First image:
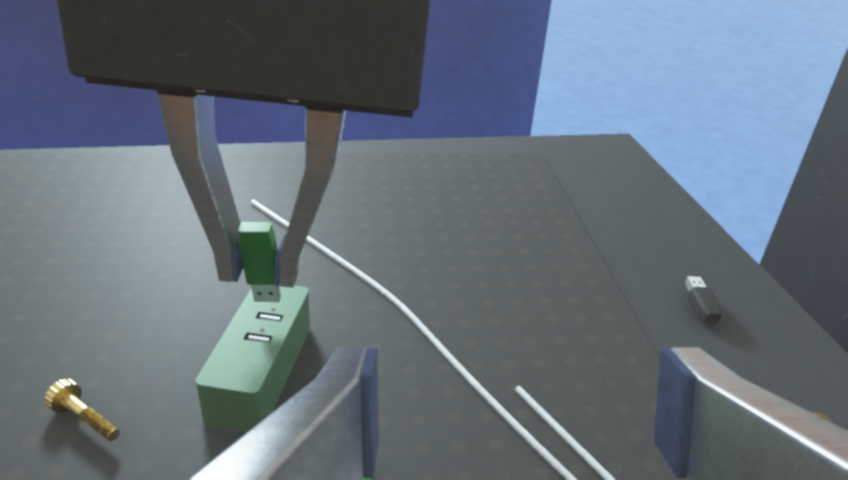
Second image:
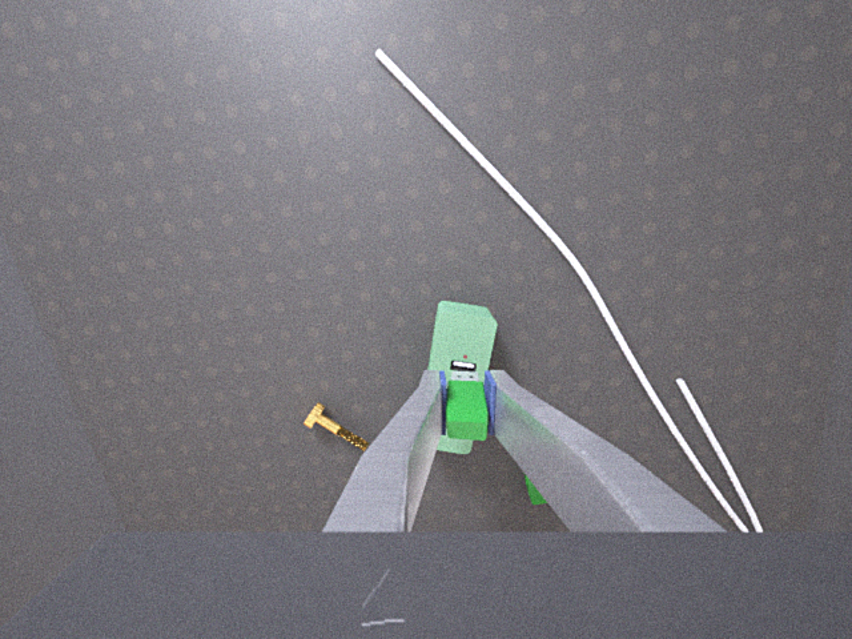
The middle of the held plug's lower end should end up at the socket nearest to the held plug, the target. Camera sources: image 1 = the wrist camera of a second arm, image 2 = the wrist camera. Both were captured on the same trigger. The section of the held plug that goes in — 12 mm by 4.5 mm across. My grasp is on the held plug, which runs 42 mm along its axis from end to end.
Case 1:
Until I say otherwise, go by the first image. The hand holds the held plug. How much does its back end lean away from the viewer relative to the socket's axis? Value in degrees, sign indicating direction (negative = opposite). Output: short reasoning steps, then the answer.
Leading end at [267, 299]
30 mm back along its center line: [258, 248]
If it were straight, that would be at [263, 247]
The difference has a component of 1.2 px toward the viewer
At about 1.26 px/mm, that's 1.2 / 1.26 = 1.0 mm
Its back end leans asin(1.0 / 30) = 2° that way, so its leading end points away from the viewer
Answer: -2
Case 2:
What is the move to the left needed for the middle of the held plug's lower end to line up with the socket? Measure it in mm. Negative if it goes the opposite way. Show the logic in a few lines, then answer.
Leading end at [267, 299], socket at [269, 316]
Gap along the axis ≈ 10.7 mm
Pushed straight in, it lands at [269, 316]
Its miss has a component of 0.2 px to the left
Scale that way ≈ 2.14 px/mm
Offset = 0.2 / 2.14 = 0.1 mm
Answer: -0.1
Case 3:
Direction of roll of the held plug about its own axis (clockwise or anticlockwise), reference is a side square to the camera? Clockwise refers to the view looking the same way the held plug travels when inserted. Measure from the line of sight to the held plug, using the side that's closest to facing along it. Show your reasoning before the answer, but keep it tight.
Across its leading end, its midline runs from [255, 299] to [280, 299]
Square to the camera, that would run from [254, 301] to [280, 297]
So it's rolled about 17° clockwise
Answer: Clockwise
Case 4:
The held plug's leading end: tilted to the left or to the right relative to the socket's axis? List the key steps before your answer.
Leading end at [267, 299]
30 mm back along its center line: [258, 248]
If it were straight, that would be at [263, 247]
The difference has a component of 4.4 px to the left
At about 2.31 px/mm, that's 4.4 / 2.31 = 1.9 mm
Its back end leans asin(1.9 / 30) = 4° that way, so its leading end points to the right
Answer: Right
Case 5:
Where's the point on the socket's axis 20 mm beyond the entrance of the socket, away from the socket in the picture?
[266, 283]
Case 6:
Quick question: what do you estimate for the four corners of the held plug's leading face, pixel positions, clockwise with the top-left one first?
[256, 296], [281, 296], [279, 302], [253, 302]
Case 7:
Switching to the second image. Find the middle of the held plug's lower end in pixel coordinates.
[464, 375]
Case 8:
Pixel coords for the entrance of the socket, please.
[463, 366]
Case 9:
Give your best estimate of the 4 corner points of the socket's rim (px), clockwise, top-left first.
[451, 359], [477, 363], [475, 373], [449, 369]
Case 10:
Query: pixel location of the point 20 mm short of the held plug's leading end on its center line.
[465, 398]
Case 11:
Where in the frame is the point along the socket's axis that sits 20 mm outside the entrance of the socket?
[466, 384]
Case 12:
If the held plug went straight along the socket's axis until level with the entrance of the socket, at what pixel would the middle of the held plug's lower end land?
[463, 366]
